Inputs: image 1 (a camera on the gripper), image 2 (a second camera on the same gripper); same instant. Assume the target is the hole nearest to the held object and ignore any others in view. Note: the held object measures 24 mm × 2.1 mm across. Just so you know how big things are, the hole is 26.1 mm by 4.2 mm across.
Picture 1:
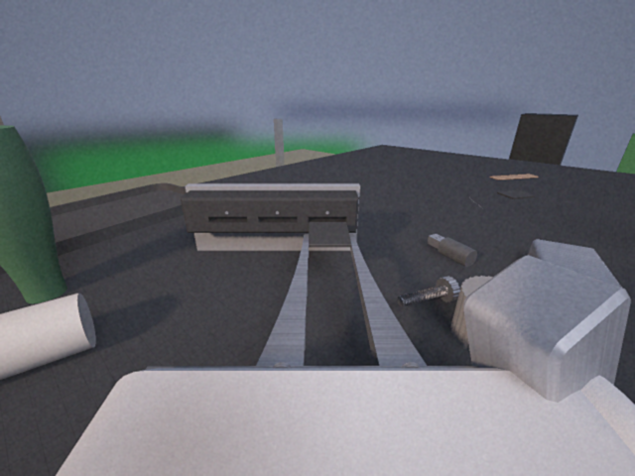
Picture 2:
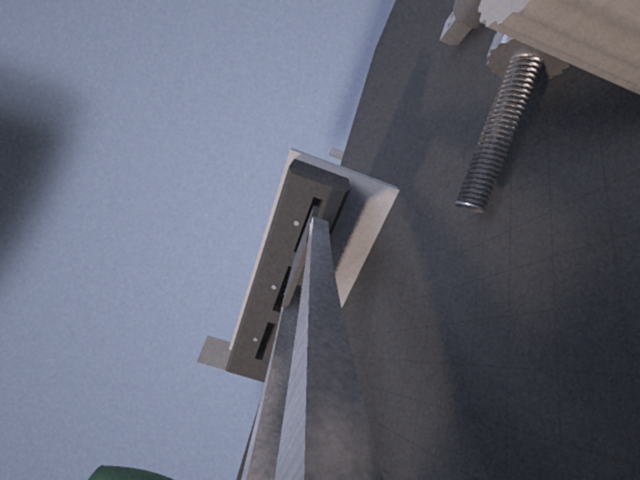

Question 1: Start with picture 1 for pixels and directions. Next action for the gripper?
It's lined up and straight, so push it straight in.
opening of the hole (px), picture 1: [327, 219]
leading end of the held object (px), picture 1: [327, 223]
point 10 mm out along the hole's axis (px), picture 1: [327, 225]
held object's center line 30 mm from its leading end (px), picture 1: [329, 244]
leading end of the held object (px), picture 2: [306, 233]
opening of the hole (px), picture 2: [307, 227]
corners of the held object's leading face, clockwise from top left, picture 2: [313, 205], [319, 207], [299, 259], [294, 258]
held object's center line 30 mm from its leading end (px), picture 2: [297, 274]
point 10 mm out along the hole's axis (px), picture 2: [305, 237]
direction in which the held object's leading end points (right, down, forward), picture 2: [0.06, -0.42, 0.91]
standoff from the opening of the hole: 7 mm
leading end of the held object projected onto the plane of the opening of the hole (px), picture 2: [307, 226]
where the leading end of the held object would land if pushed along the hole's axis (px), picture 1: [327, 219]

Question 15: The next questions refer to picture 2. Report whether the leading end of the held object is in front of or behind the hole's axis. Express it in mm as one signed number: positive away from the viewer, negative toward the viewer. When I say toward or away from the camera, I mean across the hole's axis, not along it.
0
